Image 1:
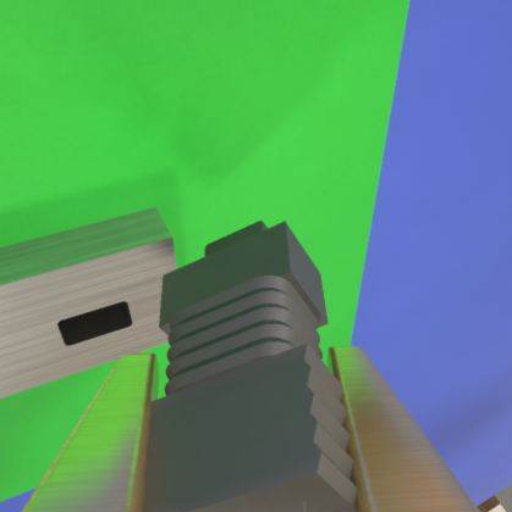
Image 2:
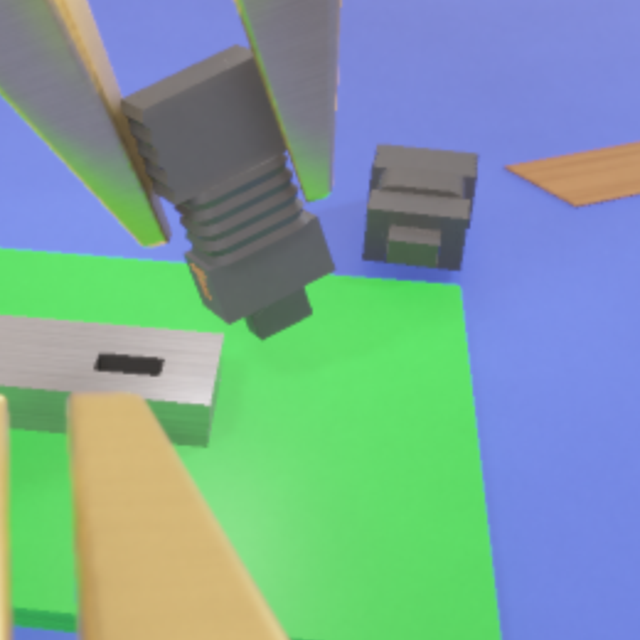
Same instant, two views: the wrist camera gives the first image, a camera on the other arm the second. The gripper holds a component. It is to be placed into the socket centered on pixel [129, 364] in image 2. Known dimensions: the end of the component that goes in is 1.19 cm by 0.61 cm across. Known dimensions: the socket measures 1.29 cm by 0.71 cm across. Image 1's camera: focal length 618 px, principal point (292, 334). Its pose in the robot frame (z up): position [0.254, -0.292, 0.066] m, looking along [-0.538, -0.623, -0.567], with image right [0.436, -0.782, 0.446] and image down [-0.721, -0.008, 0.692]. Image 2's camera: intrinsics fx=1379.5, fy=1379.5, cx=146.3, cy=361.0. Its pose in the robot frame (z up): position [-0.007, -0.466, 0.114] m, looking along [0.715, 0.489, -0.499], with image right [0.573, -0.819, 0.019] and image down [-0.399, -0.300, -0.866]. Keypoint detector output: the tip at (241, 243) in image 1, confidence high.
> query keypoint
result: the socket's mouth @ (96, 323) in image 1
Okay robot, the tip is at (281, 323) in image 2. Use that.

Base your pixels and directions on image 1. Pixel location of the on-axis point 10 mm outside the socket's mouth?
(111, 362)
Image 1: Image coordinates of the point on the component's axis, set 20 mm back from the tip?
(244, 327)
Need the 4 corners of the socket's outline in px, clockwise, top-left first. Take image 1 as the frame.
(56, 321), (127, 300), (133, 325), (65, 346)
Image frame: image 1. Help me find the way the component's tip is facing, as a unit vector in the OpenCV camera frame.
[-0.08, -0.76, 0.64]
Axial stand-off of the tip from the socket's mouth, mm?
4.4 mm
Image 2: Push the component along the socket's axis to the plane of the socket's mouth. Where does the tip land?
(280, 343)
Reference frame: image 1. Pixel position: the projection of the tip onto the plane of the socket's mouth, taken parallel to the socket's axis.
(232, 228)
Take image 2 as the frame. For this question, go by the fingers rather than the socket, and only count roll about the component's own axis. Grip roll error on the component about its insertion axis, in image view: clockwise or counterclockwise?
counterclockwise
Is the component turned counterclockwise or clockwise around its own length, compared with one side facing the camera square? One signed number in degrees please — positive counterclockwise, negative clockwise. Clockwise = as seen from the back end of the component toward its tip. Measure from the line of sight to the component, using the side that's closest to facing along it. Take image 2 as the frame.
16
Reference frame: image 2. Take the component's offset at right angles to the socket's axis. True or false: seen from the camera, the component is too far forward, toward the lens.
False
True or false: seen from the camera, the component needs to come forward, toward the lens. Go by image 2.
True
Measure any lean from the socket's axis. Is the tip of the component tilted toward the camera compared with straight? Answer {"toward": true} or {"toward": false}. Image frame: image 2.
{"toward": true}
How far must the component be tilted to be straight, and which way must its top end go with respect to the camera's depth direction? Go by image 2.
2 degrees, top end toward the camera
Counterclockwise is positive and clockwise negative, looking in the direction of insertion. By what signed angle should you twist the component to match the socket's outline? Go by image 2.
-29°
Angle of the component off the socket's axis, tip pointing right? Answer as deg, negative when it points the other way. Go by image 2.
22
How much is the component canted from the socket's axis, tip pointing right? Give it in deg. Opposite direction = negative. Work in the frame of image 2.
22
